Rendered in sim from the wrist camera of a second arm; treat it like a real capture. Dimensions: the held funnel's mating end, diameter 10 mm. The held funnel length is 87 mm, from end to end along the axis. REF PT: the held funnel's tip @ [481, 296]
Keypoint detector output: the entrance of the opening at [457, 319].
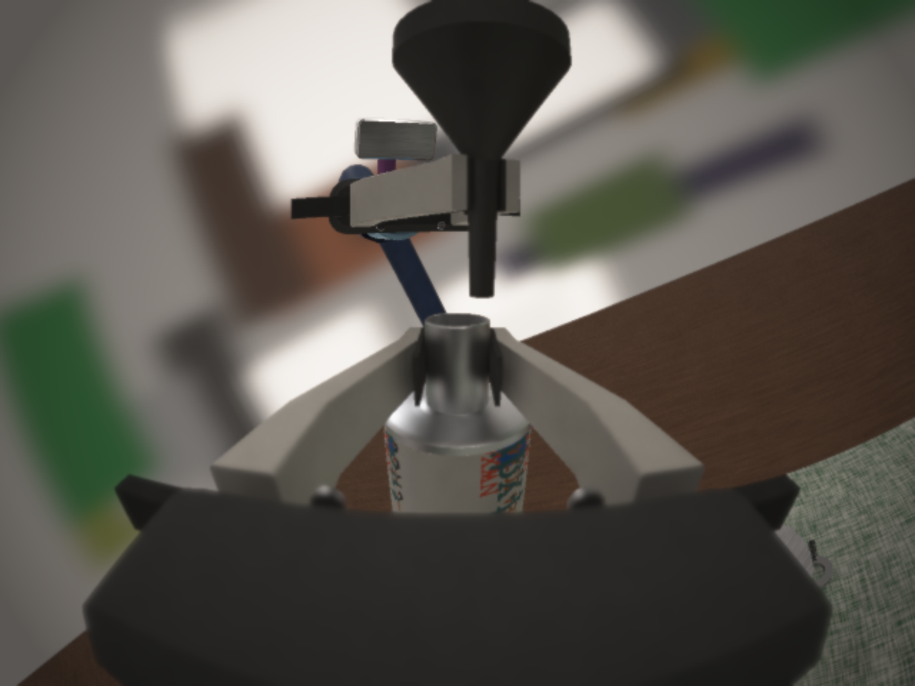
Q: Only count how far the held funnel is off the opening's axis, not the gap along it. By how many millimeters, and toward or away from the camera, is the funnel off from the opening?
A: 8.9 mm toward the camera.
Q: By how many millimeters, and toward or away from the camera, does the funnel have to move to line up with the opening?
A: 8.9 mm away from the camera.
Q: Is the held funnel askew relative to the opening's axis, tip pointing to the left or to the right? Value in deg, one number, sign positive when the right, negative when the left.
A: 0
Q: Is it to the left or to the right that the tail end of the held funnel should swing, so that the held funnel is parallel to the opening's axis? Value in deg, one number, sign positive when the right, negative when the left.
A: 0
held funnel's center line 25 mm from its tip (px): [482, 217]
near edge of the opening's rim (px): [456, 326]
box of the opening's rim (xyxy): [428, 313, 485, 326]
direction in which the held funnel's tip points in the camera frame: [0.00, 0.96, 0.28]
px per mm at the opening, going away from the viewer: 0.6
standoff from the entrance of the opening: 9.5 mm
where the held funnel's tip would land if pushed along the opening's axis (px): [481, 325]
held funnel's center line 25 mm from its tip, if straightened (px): [482, 217]
